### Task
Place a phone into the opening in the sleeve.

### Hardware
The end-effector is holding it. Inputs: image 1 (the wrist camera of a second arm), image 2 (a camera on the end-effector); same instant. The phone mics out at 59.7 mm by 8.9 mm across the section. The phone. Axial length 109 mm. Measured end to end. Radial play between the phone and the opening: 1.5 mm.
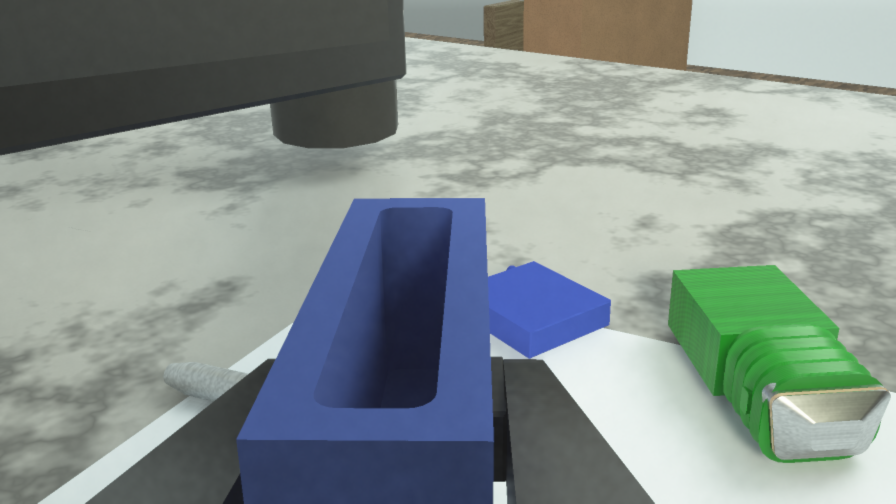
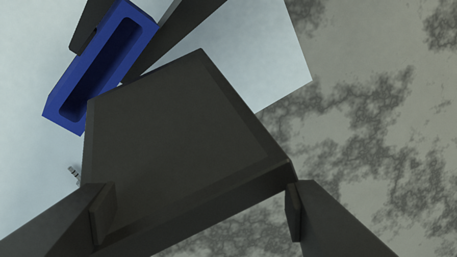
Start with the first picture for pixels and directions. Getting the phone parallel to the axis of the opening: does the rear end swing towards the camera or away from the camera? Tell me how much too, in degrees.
towards, 3°

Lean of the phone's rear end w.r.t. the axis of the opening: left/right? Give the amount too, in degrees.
left, 1°

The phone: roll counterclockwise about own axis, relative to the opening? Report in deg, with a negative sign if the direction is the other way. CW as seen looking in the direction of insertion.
-29

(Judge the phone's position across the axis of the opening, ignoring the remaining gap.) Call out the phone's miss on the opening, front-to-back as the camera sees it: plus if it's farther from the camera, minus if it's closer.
-10.5 mm

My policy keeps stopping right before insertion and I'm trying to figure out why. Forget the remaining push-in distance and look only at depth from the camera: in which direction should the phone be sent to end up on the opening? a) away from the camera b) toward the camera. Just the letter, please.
a

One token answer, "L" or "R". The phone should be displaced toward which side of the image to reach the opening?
R

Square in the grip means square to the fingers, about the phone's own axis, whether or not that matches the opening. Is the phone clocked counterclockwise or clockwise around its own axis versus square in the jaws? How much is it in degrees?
counterclockwise, 20°
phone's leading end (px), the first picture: (216, 107)
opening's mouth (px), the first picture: (400, 279)
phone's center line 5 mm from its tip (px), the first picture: (210, 57)
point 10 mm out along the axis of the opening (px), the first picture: (398, 205)
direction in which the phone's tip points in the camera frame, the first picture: [0.03, 0.95, 0.30]
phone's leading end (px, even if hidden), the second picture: (148, 81)
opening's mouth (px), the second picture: (100, 71)
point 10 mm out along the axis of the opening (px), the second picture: (100, 76)
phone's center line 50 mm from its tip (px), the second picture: (161, 125)
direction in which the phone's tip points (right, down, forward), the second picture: [-0.26, -0.42, 0.87]
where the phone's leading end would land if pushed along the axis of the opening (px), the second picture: (143, 68)
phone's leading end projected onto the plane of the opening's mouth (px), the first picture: (241, 327)
